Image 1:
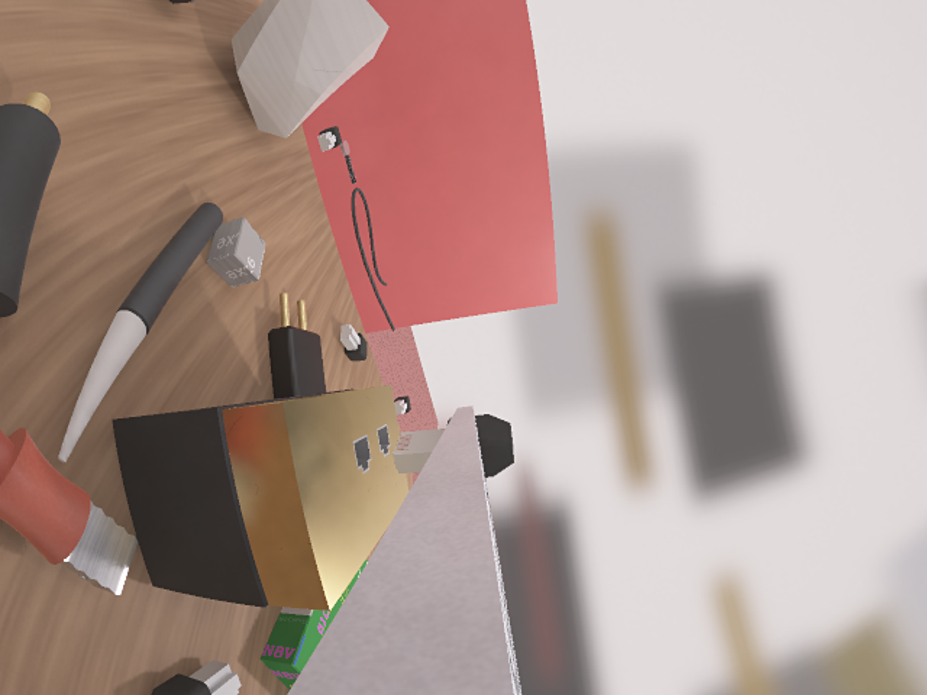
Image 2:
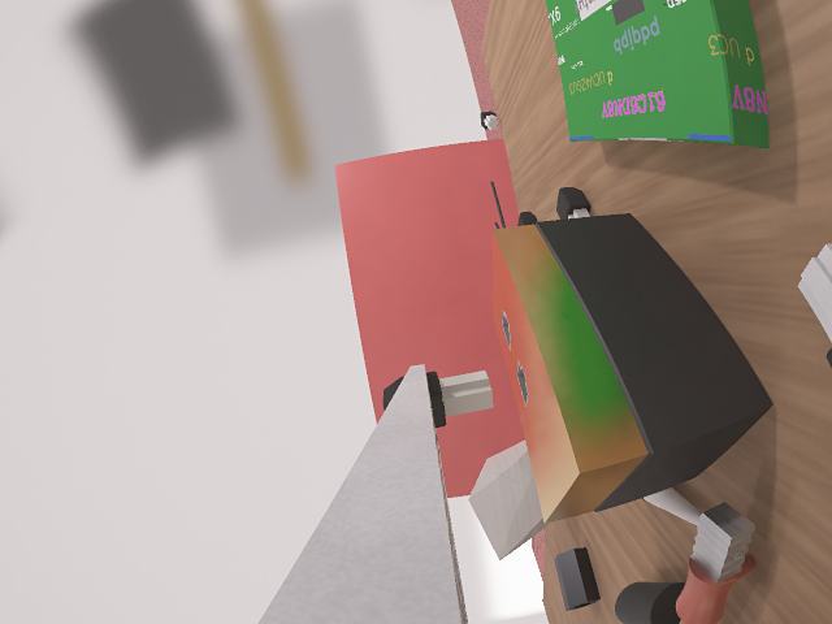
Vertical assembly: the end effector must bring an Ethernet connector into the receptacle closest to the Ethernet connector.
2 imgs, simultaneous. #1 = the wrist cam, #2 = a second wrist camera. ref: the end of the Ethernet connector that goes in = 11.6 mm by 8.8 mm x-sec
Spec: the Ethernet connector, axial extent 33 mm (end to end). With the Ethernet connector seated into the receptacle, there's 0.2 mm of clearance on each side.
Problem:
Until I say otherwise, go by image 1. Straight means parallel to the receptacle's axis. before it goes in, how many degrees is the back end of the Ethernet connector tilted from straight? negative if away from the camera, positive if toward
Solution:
+3°

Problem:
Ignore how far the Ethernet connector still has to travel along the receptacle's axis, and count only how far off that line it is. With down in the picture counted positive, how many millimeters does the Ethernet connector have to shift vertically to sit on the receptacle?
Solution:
-1.4 mm

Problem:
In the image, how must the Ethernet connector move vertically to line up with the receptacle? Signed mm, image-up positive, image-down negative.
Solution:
+1.4 mm

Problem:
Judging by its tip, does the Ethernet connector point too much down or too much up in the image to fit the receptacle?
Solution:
up

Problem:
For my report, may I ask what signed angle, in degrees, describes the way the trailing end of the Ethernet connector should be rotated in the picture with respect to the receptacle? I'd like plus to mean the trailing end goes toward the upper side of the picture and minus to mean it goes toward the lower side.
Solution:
+2°

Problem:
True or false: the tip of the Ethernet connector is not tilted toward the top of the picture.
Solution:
False
